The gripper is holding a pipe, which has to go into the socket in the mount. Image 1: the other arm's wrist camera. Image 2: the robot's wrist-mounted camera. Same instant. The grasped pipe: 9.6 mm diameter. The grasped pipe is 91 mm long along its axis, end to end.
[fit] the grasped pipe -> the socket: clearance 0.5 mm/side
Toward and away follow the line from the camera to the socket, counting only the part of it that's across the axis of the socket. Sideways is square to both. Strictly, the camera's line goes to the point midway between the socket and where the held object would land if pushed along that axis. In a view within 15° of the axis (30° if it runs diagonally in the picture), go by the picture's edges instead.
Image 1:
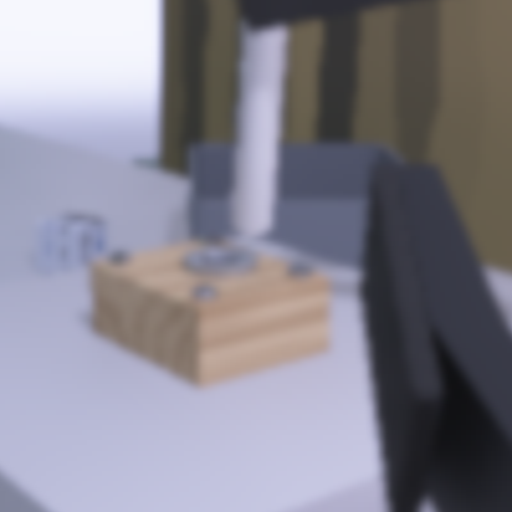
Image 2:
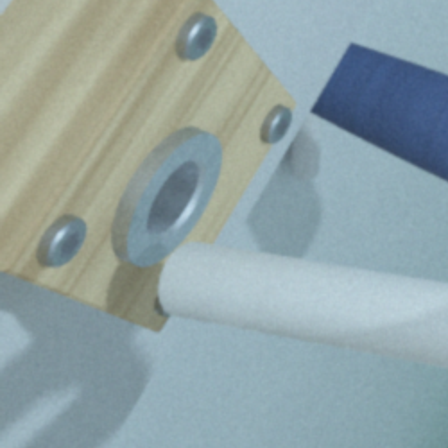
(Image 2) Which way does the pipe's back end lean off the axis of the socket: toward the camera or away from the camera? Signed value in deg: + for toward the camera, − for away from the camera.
18

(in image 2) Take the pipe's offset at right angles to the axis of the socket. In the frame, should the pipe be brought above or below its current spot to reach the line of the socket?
Above

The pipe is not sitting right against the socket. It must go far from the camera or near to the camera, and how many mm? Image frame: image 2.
Far from the camera, by 2 mm.

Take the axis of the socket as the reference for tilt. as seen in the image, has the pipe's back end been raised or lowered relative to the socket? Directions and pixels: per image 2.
it's been raised.

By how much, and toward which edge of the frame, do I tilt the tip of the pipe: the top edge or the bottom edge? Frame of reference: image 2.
11° toward the top edge

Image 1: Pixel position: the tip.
[251, 224]

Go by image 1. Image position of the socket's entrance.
[221, 257]

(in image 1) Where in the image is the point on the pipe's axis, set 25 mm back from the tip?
[257, 138]

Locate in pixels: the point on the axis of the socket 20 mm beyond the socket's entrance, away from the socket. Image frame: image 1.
[220, 179]

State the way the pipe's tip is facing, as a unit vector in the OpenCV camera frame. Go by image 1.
[-0.04, 0.86, 0.52]

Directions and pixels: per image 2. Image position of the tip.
[186, 279]

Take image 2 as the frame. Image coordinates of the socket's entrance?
[177, 199]

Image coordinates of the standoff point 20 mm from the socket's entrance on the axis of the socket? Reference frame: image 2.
[308, 257]

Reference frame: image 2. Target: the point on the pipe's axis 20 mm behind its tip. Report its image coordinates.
[316, 301]

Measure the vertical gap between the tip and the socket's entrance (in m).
0.008

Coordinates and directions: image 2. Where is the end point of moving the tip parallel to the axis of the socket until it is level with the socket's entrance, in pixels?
[136, 256]

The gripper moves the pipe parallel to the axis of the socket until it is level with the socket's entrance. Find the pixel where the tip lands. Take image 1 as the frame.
[251, 253]

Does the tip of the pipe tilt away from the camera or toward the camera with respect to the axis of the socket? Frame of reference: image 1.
Away

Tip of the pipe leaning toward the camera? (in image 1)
No

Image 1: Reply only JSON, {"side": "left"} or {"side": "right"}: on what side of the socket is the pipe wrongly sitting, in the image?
{"side": "right"}

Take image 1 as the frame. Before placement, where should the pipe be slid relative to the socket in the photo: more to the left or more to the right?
It should be slid more to the left.
